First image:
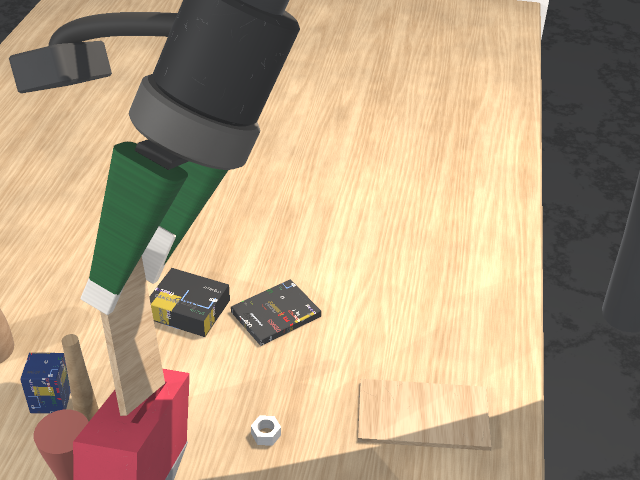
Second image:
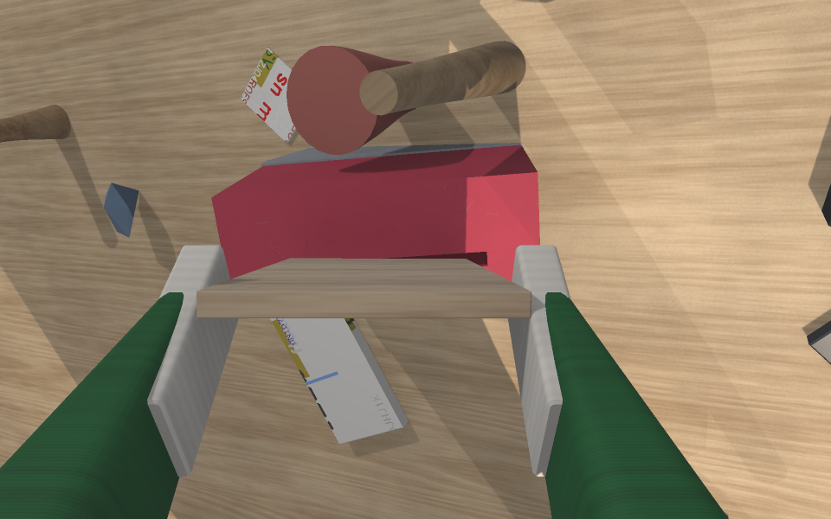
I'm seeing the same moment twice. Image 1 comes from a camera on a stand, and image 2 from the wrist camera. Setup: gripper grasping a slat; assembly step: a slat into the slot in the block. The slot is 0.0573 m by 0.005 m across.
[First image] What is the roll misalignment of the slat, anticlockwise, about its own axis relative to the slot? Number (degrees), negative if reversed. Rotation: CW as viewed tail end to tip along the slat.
-5
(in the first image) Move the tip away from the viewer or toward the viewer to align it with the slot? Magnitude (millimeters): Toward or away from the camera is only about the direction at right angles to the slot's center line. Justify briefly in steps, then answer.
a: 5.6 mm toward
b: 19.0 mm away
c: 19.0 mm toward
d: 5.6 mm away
The first image: tip at (143, 398), slot at (149, 401)
The second image: tip at (378, 265), slot at (400, 264)
Let g be the gap along the axis, d the offset away from the first image's camera, and s the offset to the right in the first image
s ≈ -3.8 mm
In the first image it looks 1.5 mm out along the axis: 0.86 g + 0.5 d = 1.5
In the second image it looks 2.3 mm out along the axis: 0.34 g - 0.6 d + 0.73 s = 2.3
Solving: g = 5.0 mm, d = -5.6 mm
So: d
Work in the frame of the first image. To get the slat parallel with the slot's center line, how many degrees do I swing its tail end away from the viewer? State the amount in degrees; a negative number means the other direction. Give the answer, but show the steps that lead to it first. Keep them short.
If it were straight, the slat would be seen about 60° from end-on
It's seen about 72° from end-on
Its tail end leans 72 - 60 = 12° away from the viewer, so its tip points toward the viewer
So: -12
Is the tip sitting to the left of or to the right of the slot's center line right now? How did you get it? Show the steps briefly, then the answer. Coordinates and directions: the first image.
Tip at (143, 398), slot at (149, 401)
Gap along the axis ≈ 5.0 mm
Pushed straight in, it lands at (143, 405)
Its miss has a component of 5.9 px to the left
Scale that way ≈ 1.53 px/mm
Offset = 5.9 / 1.53 = 3.9 mm
So: Left
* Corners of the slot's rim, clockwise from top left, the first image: (160, 380), (167, 381), (137, 423), (130, 422)
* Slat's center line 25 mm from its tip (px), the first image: (136, 362)
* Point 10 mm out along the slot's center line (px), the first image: (149, 387)
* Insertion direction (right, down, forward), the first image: [-0.09, 0.94, 0.34]
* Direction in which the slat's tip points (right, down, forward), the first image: [0.14, 0.97, 0.18]
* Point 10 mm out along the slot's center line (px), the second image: (397, 274)
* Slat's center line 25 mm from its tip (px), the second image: (376, 271)
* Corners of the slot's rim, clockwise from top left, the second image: (314, 262), (486, 251), (487, 265), (317, 276)
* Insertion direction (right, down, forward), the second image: [0.07, -0.32, 0.94]
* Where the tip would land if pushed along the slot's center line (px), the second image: (380, 260)
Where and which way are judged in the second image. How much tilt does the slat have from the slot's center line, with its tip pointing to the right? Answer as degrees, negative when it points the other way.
-1
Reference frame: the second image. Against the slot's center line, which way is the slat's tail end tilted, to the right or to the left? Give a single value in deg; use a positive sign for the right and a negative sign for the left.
+1
